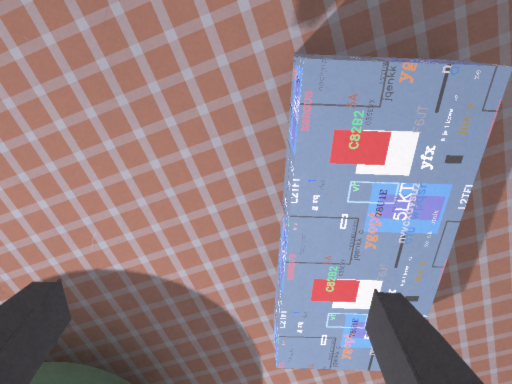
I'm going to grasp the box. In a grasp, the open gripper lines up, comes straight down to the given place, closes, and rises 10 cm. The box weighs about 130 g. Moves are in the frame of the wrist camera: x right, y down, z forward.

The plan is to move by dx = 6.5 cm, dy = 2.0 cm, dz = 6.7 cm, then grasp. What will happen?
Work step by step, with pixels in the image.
Open fingertips: [257, 296] and [447, 301]
Their height above the table: 3.3 cm
Way in: clear.
The fingers overlap it by 0.4 cm from their tips.
Width at the pads: 7.9 cm
Once gripped, the pads press on it head-on.
Weight: about 130 g
Center of mass: [358, 230], 3.4 cm horizontally from the middle of where it's gripped
The pads can hold that.
Answer: It's held firmly, and lifts cleanly.
